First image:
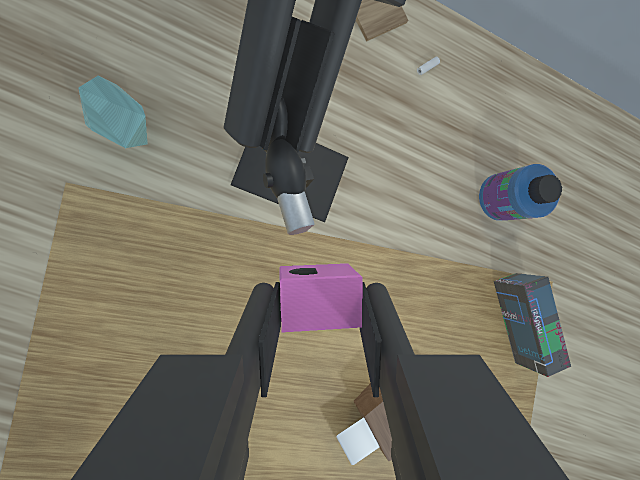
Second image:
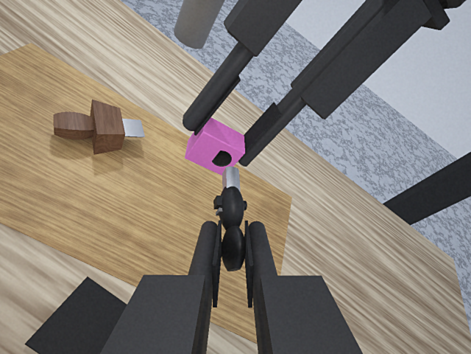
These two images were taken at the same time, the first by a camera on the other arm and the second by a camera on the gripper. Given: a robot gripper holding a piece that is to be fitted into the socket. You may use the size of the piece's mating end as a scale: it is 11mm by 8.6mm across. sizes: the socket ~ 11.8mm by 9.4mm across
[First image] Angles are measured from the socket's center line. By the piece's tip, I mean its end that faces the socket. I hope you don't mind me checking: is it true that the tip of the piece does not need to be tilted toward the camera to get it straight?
Yes
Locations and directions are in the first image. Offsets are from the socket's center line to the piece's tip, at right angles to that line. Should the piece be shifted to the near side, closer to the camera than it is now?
No
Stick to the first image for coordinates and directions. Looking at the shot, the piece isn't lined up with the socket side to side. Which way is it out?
Left
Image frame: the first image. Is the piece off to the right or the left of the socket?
It's off to the left.
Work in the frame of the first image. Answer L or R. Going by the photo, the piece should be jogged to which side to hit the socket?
R
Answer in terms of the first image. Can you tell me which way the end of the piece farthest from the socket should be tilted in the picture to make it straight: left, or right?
Right
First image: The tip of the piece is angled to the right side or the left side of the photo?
It is angled to the right side.
